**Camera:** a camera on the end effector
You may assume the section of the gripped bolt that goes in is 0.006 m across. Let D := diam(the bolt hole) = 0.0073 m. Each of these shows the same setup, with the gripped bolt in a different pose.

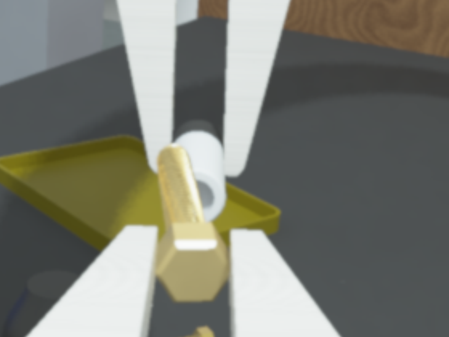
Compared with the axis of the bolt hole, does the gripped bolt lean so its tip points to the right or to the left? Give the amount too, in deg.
7° left

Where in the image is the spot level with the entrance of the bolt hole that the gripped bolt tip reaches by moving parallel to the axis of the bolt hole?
(175, 143)

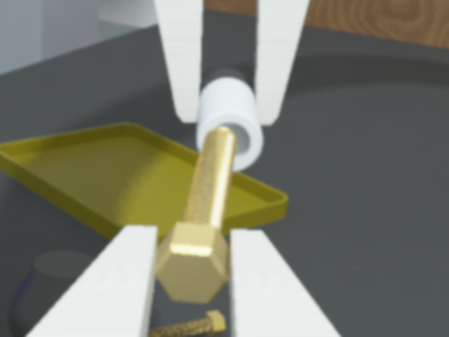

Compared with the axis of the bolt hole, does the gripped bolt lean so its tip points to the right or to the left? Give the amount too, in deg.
8° right

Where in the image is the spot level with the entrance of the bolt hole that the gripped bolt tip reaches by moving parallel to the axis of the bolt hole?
(220, 140)

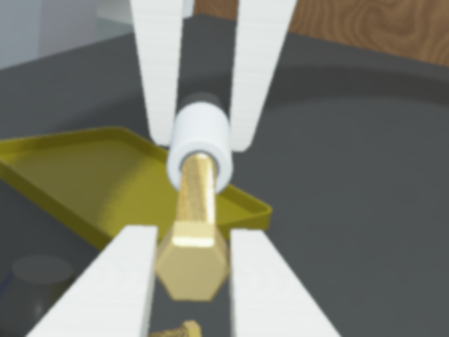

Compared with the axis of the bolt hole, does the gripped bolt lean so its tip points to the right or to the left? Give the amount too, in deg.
0°

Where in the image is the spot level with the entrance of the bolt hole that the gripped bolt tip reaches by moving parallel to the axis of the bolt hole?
(199, 168)

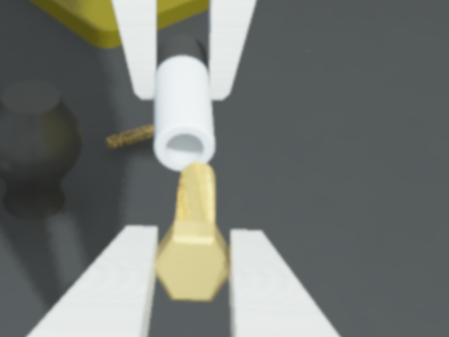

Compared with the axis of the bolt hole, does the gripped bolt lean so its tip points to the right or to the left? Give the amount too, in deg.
2° right

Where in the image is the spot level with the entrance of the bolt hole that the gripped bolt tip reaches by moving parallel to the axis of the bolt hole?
(195, 133)
